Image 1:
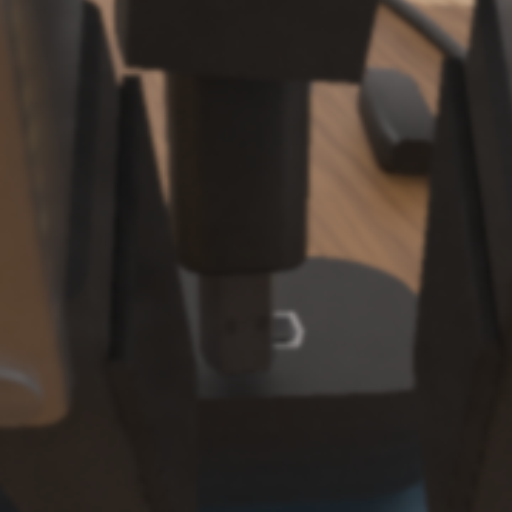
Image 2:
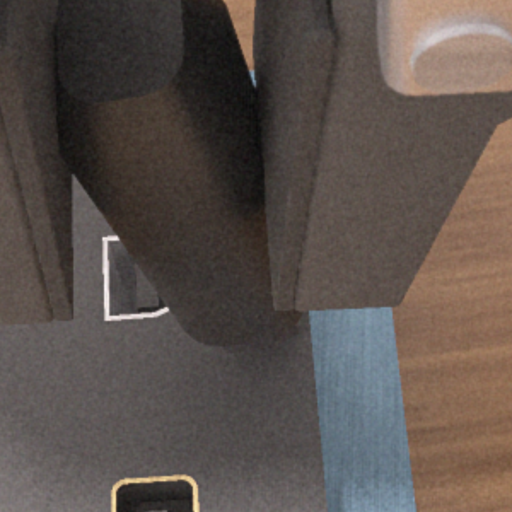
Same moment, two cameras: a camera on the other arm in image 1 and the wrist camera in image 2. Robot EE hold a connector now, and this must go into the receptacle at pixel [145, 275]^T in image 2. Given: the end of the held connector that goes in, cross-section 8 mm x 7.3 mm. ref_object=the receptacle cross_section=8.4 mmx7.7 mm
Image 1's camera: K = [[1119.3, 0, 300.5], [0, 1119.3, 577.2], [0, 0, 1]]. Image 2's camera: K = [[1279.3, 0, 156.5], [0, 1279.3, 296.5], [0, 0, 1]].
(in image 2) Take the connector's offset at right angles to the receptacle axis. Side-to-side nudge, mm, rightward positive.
-11 mm

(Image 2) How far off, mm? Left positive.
-11 mm

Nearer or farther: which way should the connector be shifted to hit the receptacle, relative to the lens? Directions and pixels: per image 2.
Farther

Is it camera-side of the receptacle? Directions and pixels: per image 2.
Yes.

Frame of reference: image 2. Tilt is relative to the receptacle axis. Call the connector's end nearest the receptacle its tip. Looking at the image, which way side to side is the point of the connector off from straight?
Right

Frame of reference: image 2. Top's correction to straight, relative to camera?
2° away from the camera.
